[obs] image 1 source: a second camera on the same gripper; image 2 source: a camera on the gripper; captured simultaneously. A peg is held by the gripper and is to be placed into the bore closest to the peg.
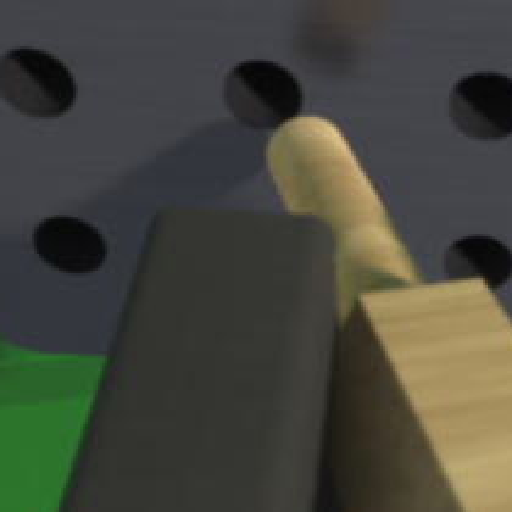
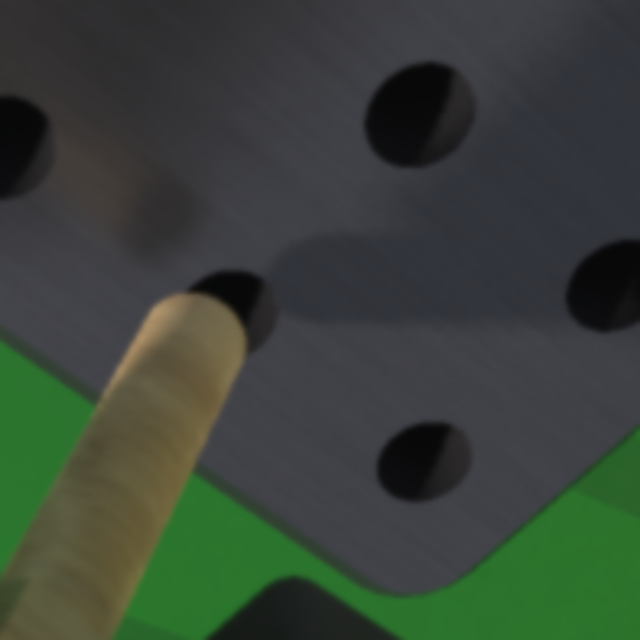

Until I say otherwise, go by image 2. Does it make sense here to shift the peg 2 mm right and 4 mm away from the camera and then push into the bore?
Not yet. Swing the peg's rear end 19.8° right and 7.8° away from the camera, pivoting on its tip. Then make that move, and push it straight in.
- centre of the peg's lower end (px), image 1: x=305, y=153
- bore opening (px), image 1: x=262, y=95
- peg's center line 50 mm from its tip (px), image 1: x=479, y=489
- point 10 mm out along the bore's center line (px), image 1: x=248, y=161
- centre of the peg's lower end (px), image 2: x=195, y=339
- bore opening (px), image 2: x=227, y=316
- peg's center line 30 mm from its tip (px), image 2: x=56, y=605
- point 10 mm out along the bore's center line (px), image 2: x=249, y=392
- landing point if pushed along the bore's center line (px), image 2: x=179, y=278
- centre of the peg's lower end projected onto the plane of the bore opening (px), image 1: x=314, y=99
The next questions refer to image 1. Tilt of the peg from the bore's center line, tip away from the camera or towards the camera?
away
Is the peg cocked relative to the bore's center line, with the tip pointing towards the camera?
no
